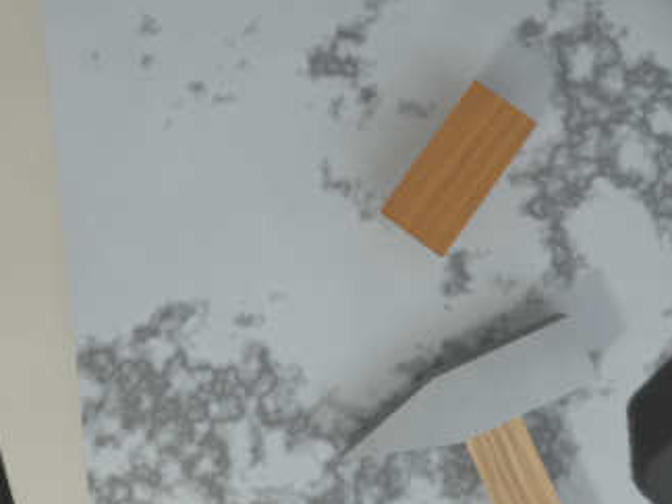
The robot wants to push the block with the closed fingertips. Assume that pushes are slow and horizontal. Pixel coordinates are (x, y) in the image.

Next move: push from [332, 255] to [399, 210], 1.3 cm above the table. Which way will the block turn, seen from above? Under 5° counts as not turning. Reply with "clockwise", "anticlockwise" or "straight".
straight
